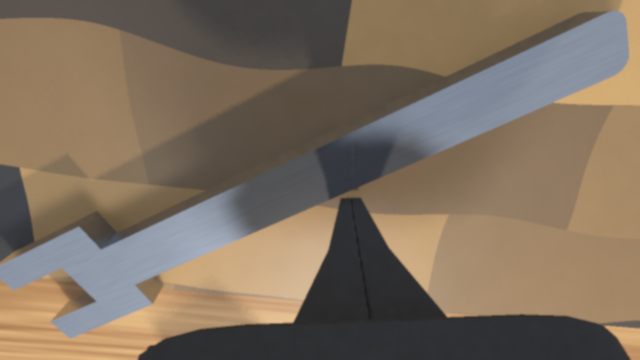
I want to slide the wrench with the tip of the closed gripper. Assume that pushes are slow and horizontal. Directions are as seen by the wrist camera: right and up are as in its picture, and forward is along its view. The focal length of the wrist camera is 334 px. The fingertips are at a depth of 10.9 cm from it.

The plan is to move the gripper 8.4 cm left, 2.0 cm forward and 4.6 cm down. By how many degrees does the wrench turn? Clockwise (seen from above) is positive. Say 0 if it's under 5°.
0
